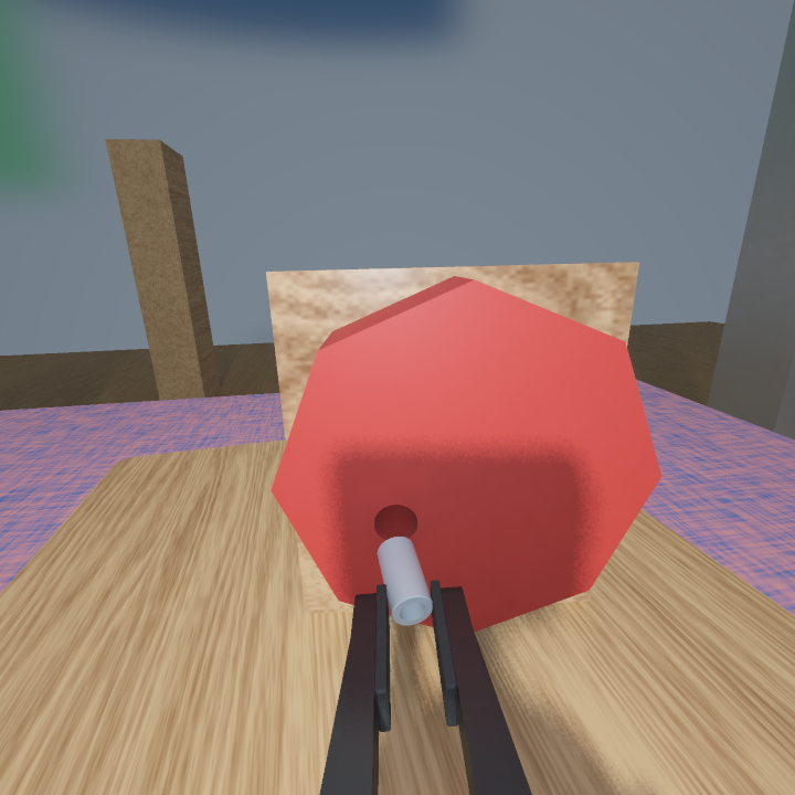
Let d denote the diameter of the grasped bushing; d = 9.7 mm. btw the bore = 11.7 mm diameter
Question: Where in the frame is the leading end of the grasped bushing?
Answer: [395, 550]

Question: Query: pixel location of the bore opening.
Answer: [396, 523]

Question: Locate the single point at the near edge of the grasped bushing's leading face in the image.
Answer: [395, 536]

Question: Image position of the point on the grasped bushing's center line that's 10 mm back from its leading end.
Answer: [404, 582]

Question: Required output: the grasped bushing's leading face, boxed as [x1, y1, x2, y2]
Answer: [377, 536, 413, 564]

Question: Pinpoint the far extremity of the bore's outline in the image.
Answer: [396, 542]

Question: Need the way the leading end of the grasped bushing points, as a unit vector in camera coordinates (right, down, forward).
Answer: [-0.22, -0.44, 0.87]

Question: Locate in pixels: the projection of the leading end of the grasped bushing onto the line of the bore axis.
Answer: [396, 535]

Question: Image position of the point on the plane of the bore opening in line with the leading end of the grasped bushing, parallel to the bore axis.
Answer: [395, 538]

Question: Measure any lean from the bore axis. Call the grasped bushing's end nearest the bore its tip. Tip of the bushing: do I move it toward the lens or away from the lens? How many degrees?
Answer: Away from the lens, 9°

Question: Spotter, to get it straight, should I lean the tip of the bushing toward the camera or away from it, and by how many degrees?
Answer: Away from the camera, 9°

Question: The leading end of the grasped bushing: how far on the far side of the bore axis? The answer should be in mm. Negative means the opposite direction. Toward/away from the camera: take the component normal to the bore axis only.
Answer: 5

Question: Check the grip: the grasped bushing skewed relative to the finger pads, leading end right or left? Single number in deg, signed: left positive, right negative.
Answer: 10

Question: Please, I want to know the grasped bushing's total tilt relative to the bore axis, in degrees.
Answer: 14
